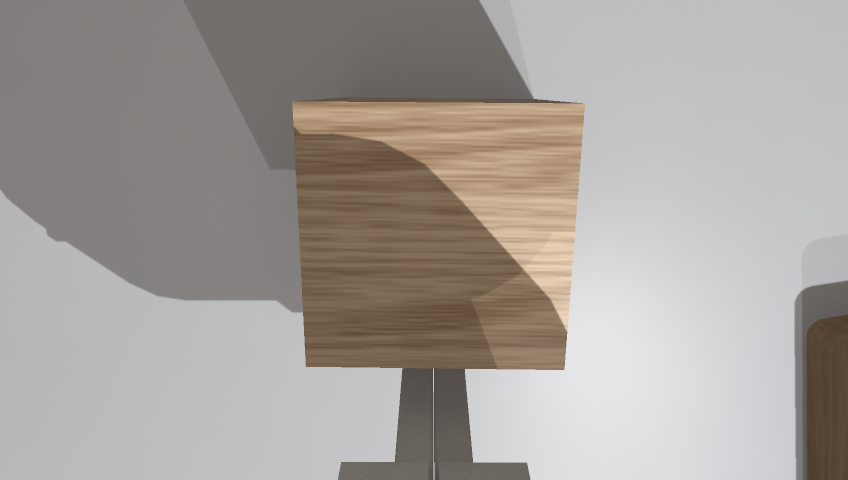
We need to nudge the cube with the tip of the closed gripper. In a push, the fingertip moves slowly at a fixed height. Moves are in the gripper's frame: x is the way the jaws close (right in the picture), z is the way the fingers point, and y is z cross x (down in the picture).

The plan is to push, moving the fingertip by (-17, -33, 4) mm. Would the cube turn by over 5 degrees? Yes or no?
Yes
